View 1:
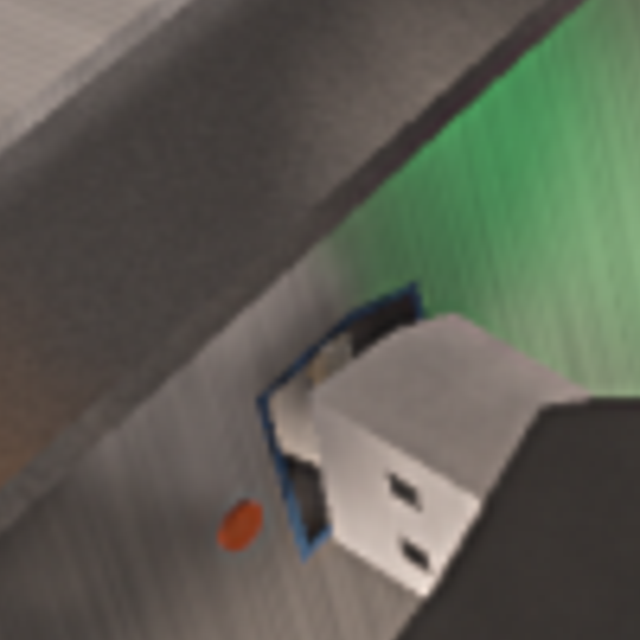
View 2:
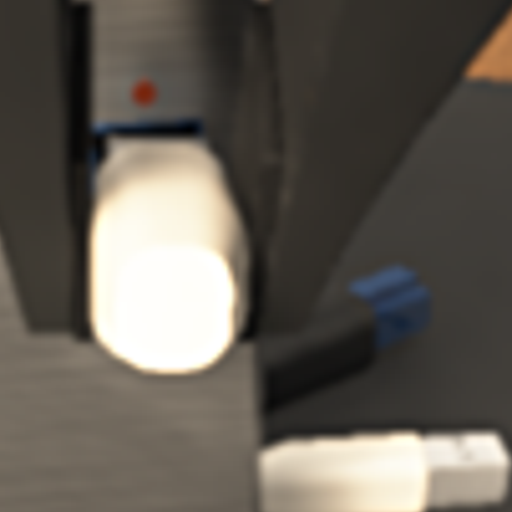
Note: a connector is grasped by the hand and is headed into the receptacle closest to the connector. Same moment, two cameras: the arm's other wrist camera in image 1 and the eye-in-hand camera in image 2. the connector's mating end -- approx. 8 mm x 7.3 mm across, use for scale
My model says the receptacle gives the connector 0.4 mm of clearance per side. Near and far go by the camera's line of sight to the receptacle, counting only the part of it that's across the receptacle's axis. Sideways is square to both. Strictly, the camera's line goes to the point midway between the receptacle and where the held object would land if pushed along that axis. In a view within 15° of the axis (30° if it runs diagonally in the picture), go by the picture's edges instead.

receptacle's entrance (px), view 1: (356, 407)
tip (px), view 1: (388, 411)
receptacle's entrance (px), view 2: (147, 174)
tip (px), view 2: (155, 181)
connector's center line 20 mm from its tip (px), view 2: (163, 241)
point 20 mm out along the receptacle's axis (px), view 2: (155, 266)
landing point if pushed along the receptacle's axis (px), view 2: (154, 173)
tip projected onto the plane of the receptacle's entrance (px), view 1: (354, 397)
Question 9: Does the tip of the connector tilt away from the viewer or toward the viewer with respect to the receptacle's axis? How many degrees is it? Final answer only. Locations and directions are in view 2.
8° away
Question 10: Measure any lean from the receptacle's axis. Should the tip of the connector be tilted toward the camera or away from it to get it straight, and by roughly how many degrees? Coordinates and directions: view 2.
Toward the camera, 8°
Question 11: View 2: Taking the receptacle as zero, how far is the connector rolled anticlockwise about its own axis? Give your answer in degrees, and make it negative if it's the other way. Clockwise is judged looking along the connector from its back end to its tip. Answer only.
-4
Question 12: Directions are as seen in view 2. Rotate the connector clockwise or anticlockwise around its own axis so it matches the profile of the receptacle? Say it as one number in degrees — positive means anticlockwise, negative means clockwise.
+4
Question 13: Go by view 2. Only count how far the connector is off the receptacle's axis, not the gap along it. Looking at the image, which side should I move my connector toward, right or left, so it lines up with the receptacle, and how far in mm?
Left, 1 mm
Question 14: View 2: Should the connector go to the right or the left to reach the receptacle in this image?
The left
